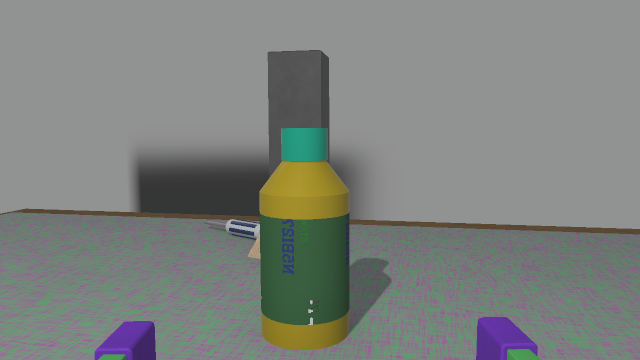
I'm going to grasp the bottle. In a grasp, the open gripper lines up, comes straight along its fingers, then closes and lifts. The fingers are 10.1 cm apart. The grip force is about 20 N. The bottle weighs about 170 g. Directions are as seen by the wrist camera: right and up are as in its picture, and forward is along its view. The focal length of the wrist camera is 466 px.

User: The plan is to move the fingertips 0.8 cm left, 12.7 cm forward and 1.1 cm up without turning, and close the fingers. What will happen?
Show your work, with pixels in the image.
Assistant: Open fingertips: (219, 259) and (391, 257)
Their height above the table: 5.1 cm
Way in: clear.
The fingers overlap it by 1.2 cm from their tips.
They meet a corner or a slope.
That's too steep for friction to hold.
Answer: It slips out as the fingers close.

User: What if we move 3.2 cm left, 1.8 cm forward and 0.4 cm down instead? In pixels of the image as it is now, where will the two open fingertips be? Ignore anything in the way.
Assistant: (84, 351) and (369, 347)
